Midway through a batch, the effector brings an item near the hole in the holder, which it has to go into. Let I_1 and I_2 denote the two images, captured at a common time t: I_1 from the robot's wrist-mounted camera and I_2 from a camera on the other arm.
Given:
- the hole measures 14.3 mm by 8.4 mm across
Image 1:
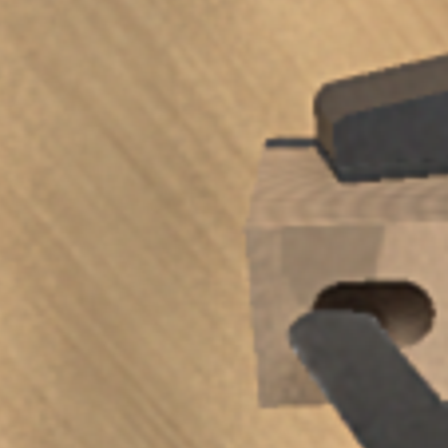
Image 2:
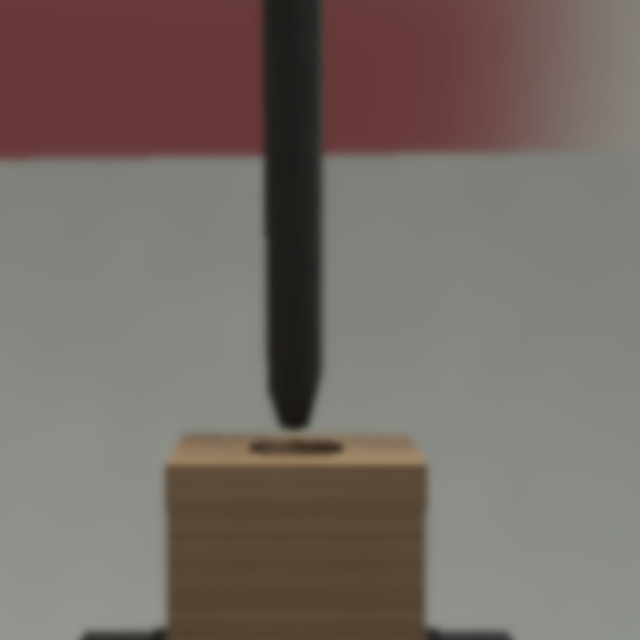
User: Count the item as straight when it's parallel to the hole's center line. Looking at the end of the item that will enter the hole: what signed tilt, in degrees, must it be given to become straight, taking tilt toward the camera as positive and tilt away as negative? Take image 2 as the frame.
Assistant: 15°

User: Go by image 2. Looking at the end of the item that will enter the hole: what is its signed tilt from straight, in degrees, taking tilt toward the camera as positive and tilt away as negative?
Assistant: -15°

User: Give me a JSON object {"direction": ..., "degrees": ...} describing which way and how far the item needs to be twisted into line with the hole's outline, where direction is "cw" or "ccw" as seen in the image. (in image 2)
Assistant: {"direction": "ccw", "degrees": 6}

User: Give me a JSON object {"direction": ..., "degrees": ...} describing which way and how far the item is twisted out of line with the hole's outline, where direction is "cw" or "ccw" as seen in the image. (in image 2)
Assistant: {"direction": "cw", "degrees": 6}

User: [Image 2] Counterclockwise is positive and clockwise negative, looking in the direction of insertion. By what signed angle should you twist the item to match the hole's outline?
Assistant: +6°

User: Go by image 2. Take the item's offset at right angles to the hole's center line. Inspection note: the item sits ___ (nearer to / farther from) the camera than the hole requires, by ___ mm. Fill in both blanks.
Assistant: Farther from, 5.4 mm
